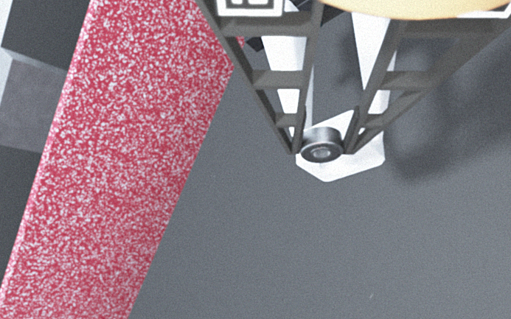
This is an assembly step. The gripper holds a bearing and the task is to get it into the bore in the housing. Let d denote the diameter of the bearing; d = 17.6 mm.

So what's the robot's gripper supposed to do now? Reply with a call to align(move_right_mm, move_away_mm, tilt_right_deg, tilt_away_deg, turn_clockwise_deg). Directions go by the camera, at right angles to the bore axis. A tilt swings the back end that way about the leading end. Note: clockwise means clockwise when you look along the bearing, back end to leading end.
align(6.9, 31.5, 0, 0, 0)
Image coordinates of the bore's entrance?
(338, 164)
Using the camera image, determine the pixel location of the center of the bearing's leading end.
(320, 137)
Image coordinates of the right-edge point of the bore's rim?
(356, 163)
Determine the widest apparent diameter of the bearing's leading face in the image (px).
43 px
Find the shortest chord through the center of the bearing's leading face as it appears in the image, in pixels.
22 px
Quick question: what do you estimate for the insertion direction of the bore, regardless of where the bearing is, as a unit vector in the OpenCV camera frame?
[0.00, -0.94, 0.35]
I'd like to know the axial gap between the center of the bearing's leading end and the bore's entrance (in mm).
3 mm
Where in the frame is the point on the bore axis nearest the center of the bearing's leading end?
(338, 170)
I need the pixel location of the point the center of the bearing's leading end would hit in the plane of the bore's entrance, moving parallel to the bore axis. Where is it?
(320, 131)
